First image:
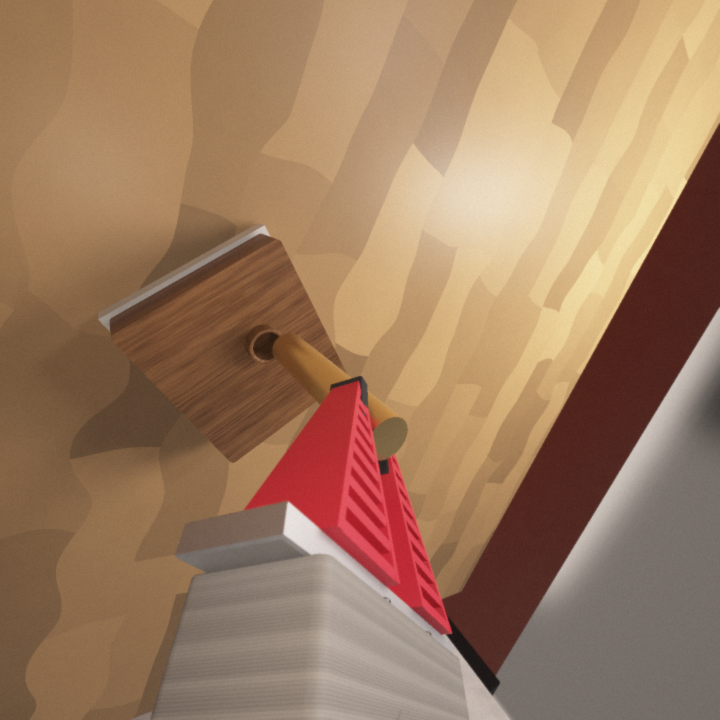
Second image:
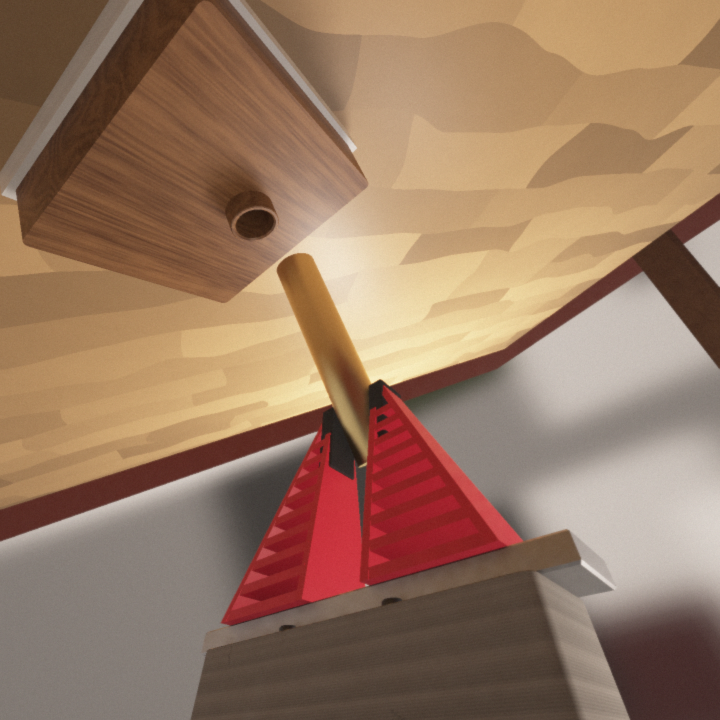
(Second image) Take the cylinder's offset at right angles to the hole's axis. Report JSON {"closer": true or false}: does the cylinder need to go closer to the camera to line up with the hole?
{"closer": true}

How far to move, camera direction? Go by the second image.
1.1 mm toward the camera.

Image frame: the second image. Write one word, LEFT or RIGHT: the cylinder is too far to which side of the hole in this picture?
RIGHT

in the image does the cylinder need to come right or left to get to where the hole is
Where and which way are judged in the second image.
left

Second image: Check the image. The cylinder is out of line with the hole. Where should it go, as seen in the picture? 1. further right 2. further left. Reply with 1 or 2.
2
